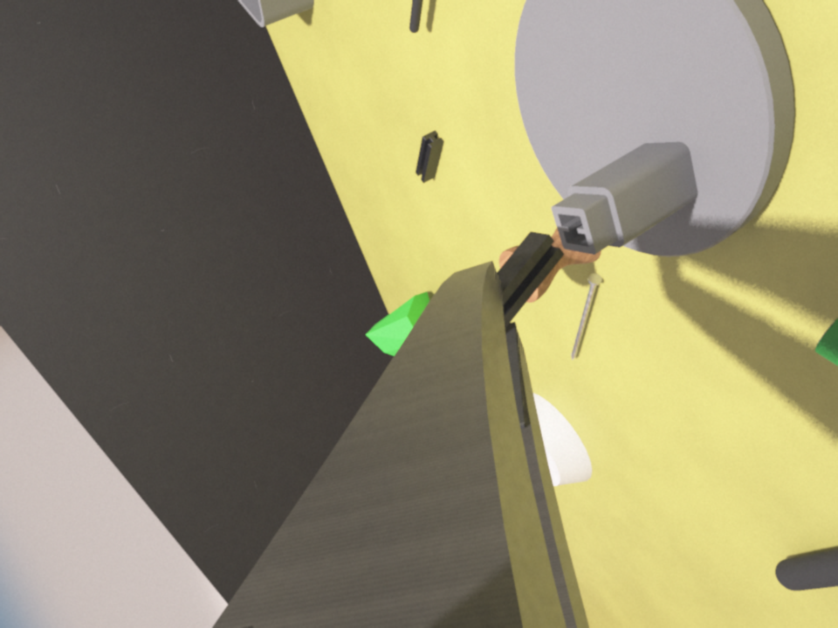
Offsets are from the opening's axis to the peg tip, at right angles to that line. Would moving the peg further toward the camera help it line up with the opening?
Yes
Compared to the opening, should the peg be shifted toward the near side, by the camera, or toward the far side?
Toward the near side, 1.3 mm.
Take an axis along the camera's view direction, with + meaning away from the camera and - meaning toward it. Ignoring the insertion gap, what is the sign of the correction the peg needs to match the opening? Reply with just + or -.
-
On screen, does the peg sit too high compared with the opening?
Yes
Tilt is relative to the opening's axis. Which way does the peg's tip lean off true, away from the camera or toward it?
Toward
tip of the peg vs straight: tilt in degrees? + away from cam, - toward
-9°
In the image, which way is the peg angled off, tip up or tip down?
Tip up
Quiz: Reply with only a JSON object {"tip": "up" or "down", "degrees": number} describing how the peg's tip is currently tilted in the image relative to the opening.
{"tip": "up", "degrees": 19}
